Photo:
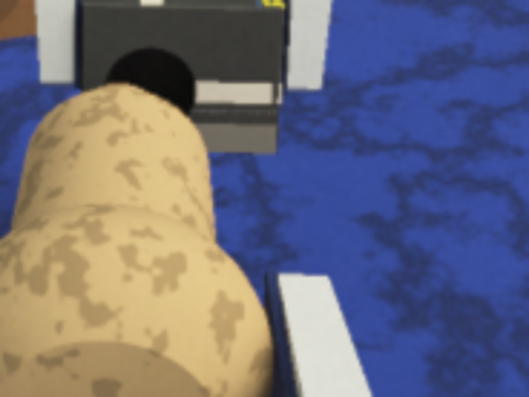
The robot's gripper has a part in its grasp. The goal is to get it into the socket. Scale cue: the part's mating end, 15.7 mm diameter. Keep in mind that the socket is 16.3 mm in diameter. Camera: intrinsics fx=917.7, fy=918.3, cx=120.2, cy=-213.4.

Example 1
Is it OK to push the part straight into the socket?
No. Swing the part's back end 3.4° toward the viewer, pivoting on its tip. Shift the part 5.2 mm to the right. Then slide it straight in.
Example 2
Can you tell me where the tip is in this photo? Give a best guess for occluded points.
[118, 124]
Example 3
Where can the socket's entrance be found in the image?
[150, 90]
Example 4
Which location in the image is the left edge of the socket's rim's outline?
[104, 89]
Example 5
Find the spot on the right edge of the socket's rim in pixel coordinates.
[196, 92]
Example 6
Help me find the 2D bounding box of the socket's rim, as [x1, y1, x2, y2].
[104, 48, 196, 132]
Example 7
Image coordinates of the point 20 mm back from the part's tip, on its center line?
[114, 209]
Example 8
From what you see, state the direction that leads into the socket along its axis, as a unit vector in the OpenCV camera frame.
[0.03, -0.19, 0.98]
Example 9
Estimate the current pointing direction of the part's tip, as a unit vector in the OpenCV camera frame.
[0.03, -0.25, 0.97]
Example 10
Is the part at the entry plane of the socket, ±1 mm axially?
no
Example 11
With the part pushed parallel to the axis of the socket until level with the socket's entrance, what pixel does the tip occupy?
[120, 90]
